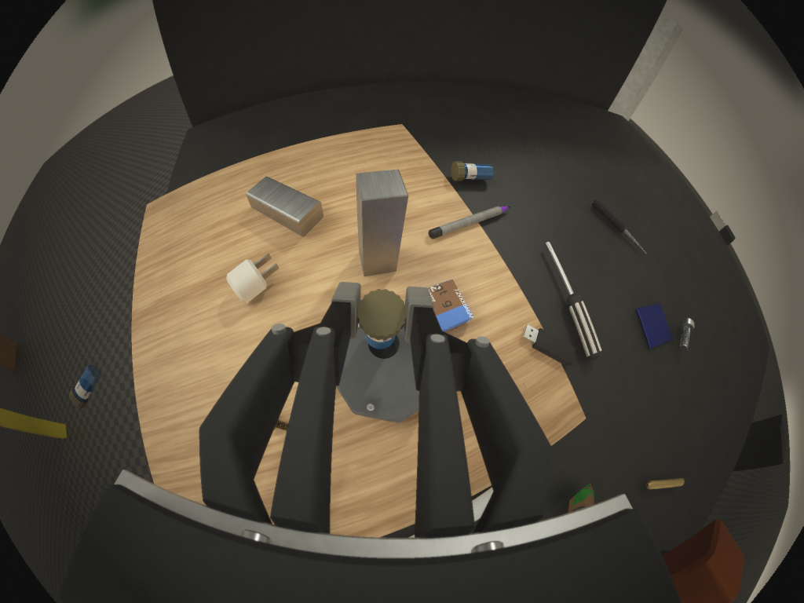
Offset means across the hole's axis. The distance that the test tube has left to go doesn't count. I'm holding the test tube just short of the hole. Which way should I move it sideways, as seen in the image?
Right.
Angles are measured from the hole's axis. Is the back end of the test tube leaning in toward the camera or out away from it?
toward
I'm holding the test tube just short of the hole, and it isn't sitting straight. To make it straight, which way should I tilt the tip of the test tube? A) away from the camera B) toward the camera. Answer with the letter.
B
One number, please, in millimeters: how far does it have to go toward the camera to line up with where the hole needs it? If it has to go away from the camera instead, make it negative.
+2.8 mm
